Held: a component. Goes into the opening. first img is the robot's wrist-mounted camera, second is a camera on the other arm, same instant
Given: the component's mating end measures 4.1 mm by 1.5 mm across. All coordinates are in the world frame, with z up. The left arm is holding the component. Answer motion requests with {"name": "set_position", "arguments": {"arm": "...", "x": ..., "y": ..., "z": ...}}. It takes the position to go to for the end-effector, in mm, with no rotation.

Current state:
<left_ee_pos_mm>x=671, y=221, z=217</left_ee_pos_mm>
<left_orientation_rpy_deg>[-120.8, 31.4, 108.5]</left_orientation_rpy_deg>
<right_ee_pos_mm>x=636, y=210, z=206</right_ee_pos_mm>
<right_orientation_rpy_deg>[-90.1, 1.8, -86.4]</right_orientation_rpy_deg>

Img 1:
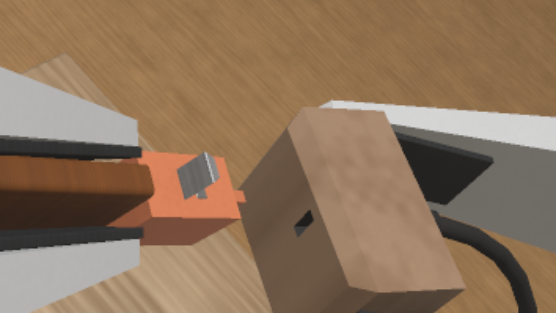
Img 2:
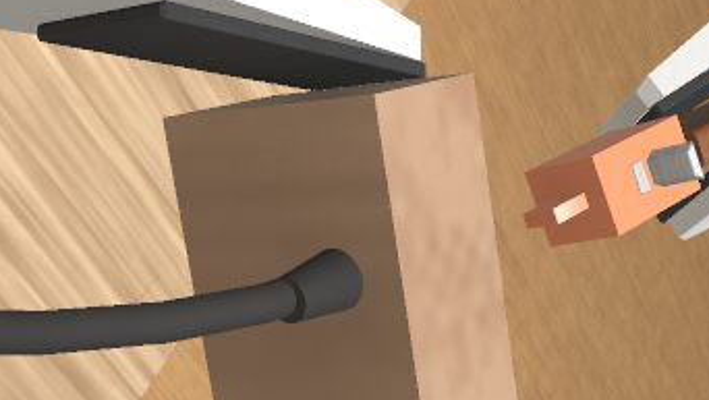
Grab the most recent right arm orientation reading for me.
[-90.1, 1.8, -86.4]
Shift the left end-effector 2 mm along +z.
{"name": "set_position", "arguments": {"arm": "left", "x": 671, "y": 221, "z": 219}}
